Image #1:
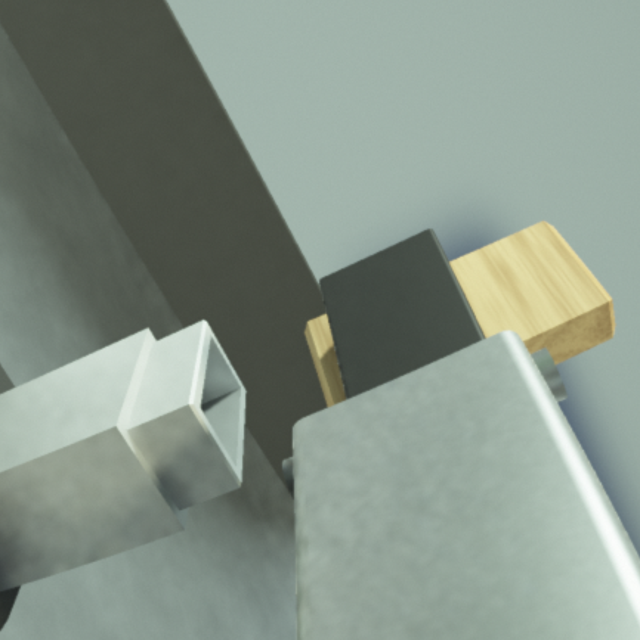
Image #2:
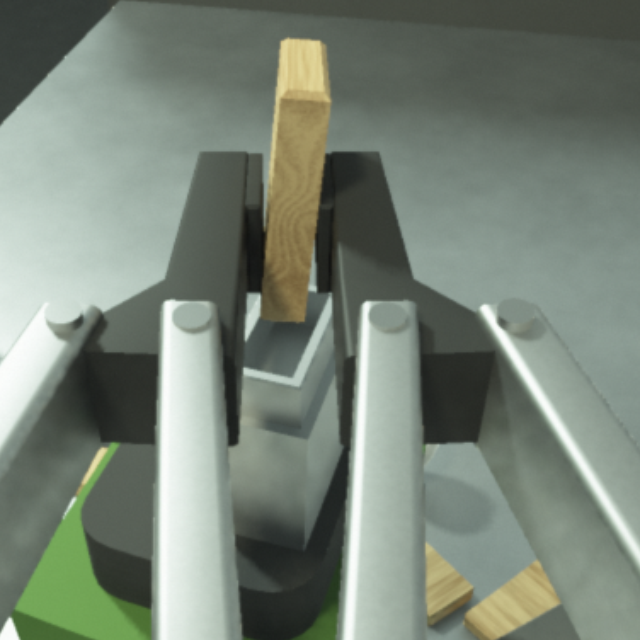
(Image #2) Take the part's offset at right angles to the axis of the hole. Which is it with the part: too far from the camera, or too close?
Too close to the camera, 6.8 mm.
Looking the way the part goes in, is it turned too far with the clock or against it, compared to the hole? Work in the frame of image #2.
Against it
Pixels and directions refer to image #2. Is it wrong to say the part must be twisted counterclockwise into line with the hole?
Yes
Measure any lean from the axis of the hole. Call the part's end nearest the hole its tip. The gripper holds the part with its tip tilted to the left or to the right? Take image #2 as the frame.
The tip is tilted to the left.
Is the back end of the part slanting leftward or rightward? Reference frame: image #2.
It slants rightward.
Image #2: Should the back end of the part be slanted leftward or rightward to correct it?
It should be slanted leftward.
